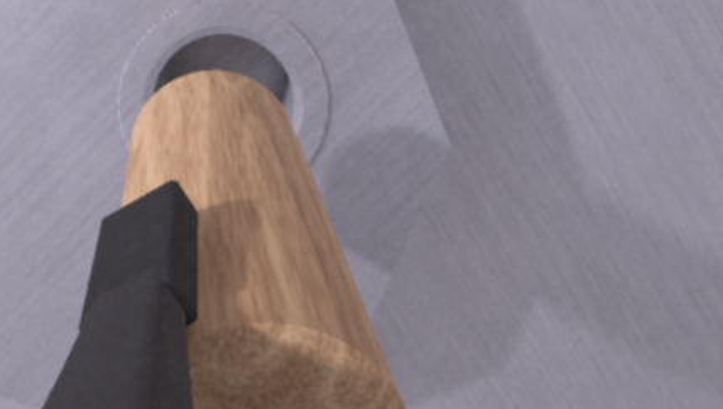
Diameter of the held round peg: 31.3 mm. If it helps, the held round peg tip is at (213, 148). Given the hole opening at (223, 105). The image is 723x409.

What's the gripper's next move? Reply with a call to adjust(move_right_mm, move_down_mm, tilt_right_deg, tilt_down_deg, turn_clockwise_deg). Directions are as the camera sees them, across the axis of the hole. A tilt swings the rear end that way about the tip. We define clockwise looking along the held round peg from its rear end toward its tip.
adjust(1.3, -0.7, -4, -4, 0)

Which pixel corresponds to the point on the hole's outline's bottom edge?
(224, 175)

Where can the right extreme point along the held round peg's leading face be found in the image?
(284, 145)

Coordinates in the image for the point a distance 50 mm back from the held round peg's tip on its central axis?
(226, 248)

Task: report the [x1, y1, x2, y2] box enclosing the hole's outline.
[152, 35, 294, 174]

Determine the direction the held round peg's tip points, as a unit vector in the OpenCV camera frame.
[-0.12, -0.24, 0.96]

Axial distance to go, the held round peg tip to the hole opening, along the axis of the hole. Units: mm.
Unclear from nearly end-on: roughly 24 to 49 mm. A side view would help.

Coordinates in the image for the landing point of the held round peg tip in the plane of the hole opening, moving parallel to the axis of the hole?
(217, 109)

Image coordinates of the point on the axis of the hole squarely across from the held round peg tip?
(219, 144)
